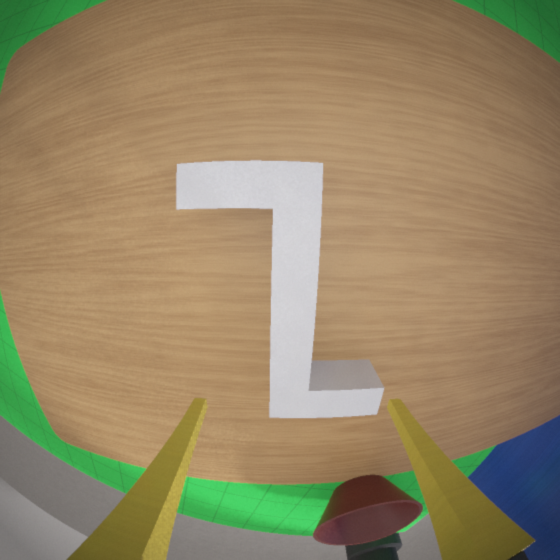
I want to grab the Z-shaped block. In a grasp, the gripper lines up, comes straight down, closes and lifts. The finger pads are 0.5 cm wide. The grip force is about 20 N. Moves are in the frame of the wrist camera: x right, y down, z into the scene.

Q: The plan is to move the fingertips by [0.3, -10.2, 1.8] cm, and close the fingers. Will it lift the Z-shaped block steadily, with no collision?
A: No
